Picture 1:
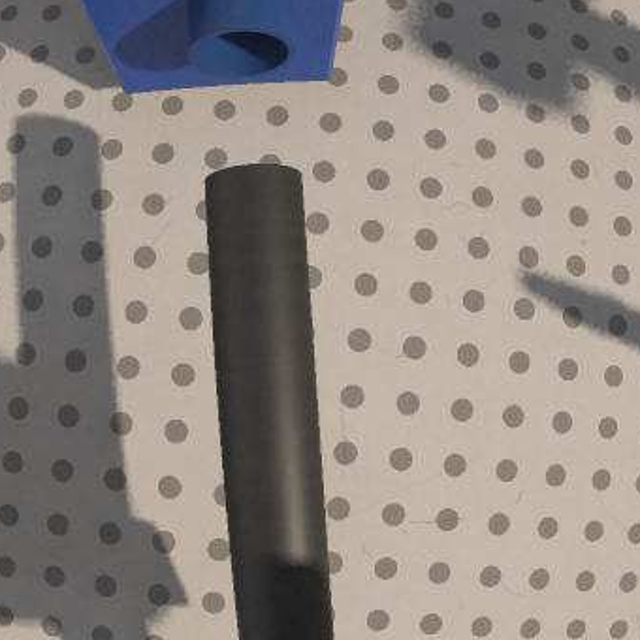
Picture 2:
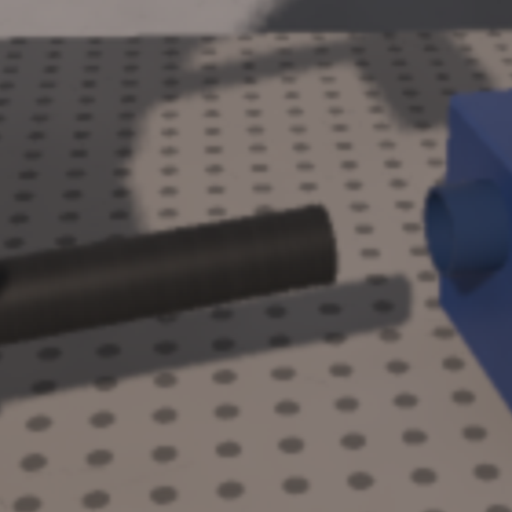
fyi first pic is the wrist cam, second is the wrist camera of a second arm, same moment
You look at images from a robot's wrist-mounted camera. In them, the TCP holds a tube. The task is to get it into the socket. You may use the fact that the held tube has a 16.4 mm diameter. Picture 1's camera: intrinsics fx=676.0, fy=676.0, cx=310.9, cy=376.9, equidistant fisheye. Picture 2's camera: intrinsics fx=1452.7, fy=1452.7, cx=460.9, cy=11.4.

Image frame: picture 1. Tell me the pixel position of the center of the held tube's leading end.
(253, 178)
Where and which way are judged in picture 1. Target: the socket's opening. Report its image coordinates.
(241, 54)
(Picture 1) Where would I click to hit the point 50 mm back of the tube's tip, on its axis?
(273, 478)
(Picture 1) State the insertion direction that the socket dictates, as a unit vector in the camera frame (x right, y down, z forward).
[-0.06, -1.00, 0.03]
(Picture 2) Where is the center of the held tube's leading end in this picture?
(326, 243)
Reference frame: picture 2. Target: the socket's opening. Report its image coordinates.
(438, 231)
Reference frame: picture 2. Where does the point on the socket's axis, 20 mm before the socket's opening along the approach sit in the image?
(347, 243)
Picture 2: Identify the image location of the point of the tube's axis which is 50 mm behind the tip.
(76, 288)
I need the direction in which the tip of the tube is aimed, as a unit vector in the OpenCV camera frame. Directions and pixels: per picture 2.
[0.93, -0.12, 0.35]
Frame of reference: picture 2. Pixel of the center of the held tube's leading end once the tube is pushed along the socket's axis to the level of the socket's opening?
(440, 227)
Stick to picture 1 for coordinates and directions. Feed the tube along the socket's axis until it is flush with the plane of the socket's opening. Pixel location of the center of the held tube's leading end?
(248, 50)
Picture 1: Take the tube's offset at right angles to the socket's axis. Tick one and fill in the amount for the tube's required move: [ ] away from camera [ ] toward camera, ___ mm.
Away from camera, 1.6 mm
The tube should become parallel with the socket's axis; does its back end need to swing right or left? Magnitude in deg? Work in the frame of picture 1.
left, 0.6°
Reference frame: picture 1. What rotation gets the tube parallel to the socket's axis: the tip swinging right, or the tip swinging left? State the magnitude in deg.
right, 0.6°
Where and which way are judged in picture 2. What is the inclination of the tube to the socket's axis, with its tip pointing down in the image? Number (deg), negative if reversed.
-2.3
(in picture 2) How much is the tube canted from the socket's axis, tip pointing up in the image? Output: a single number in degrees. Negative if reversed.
2.3
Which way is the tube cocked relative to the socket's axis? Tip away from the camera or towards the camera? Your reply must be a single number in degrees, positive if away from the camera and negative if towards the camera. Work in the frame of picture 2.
-0.7
